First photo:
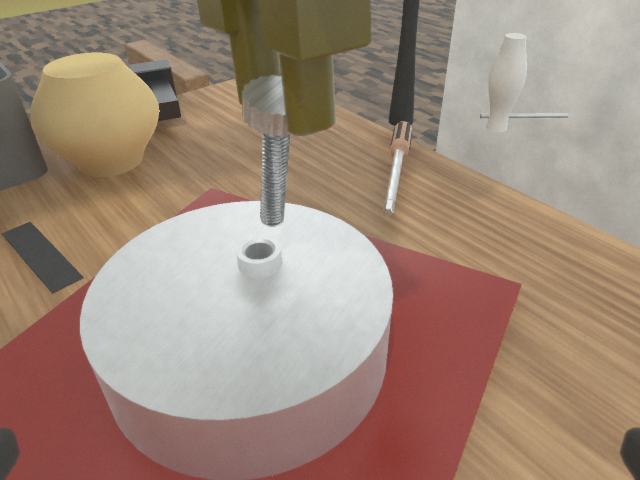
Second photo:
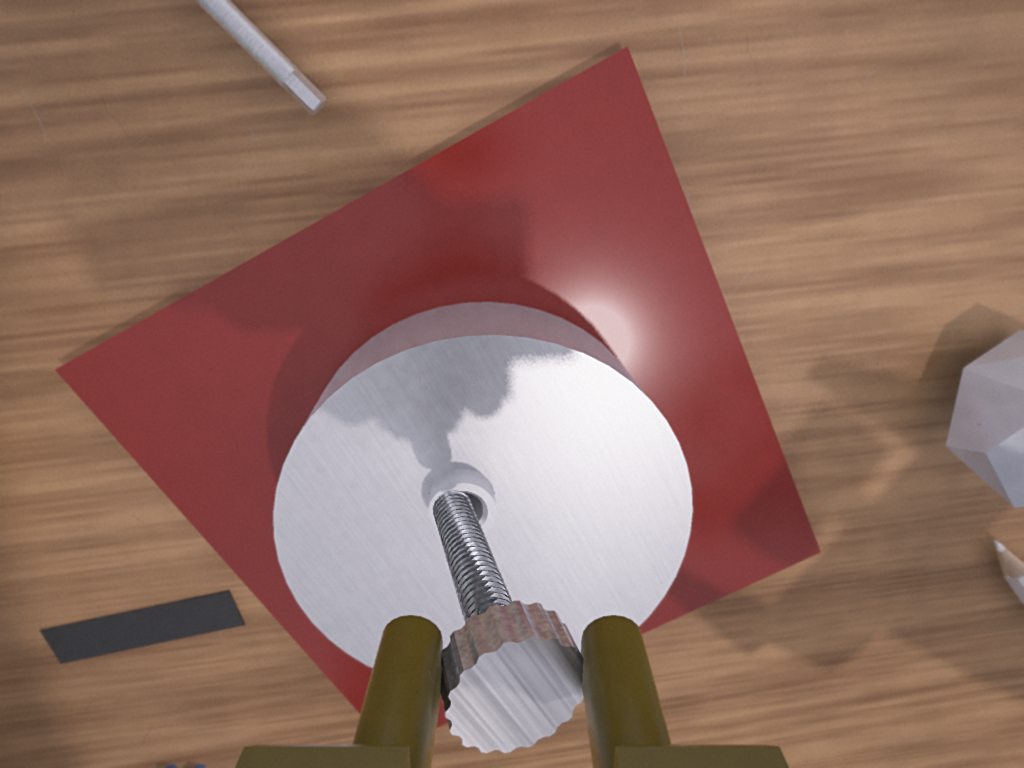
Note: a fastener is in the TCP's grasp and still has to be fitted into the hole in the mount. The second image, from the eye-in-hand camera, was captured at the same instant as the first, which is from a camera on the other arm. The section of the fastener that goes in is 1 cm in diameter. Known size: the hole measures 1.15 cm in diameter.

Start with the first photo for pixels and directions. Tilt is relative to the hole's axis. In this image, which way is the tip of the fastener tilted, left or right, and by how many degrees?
Left, 5 degrees

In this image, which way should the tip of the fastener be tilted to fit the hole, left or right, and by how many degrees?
Right, 5 degrees

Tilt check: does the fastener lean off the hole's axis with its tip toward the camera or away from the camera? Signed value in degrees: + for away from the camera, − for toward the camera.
+10

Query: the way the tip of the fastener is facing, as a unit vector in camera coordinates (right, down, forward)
[-0.10, 0.67, 0.73]

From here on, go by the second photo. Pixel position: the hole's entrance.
(462, 513)

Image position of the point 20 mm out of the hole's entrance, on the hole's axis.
(462, 559)

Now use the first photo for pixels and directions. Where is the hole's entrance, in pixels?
(258, 248)

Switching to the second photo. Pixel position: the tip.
(451, 506)

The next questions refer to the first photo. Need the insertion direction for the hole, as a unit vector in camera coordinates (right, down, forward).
[0.01, 0.79, 0.62]

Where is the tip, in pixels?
(272, 219)

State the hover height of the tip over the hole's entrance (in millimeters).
10

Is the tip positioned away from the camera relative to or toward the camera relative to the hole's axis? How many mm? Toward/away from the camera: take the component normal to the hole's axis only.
6 mm away

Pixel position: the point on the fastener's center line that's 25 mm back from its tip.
(274, 172)

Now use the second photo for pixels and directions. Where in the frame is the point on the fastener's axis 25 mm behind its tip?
(473, 568)

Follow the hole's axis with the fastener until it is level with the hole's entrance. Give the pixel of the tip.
(452, 485)

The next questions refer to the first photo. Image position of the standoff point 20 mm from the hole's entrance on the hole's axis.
(254, 209)

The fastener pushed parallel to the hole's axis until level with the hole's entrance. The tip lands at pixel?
(273, 238)

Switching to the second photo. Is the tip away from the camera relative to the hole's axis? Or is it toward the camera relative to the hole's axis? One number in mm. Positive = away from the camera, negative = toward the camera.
-9

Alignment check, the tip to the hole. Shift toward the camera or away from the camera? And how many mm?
9 mm away
